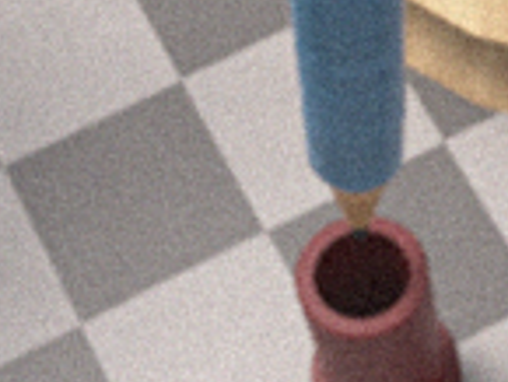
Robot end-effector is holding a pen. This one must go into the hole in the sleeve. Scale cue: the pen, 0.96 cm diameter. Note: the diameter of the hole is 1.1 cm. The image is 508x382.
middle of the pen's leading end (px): (360, 236)
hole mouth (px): (361, 274)
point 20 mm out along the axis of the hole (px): (340, 190)
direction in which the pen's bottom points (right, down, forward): [-0.04, 0.36, 0.93]
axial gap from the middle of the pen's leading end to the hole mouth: 5 mm
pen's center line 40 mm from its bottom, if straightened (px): (311, 34)
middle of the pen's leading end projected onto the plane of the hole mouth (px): (365, 257)
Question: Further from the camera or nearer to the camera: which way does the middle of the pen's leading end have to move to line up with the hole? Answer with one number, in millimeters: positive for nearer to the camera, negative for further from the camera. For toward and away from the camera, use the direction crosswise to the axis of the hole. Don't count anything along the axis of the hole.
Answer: +2
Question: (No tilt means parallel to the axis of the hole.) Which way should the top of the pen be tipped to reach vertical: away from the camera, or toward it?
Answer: away
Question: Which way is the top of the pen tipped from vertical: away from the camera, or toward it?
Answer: toward
